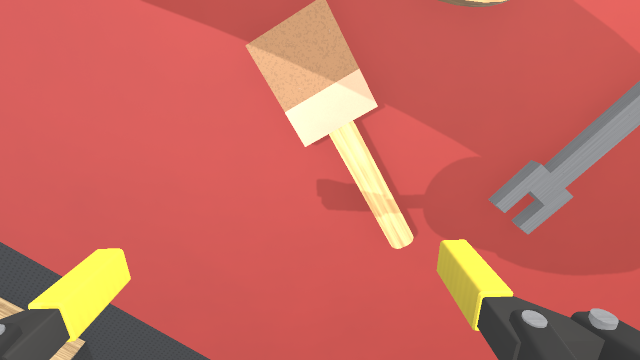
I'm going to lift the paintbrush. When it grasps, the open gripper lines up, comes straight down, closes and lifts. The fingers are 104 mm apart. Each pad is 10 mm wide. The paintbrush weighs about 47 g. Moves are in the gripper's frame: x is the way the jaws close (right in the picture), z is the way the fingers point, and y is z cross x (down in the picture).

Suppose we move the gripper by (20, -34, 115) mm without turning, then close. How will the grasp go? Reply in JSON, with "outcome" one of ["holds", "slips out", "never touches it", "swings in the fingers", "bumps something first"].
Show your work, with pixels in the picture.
Open fingertips: (249, 116) and (406, 112)
Their height above the table: 7 mm
Way in: clear.
The fingers overlap it by 6 mm from their tips.
Width at the pads: 60 mm
Once gripped, the pads press on it about 15° from head-on.
Weight: about 47 g
Center of mass: (337, 121), 7 mm horizontally from the middle of where it's gripped
The pads can hold that.
Answer: {"outcome": "holds"}
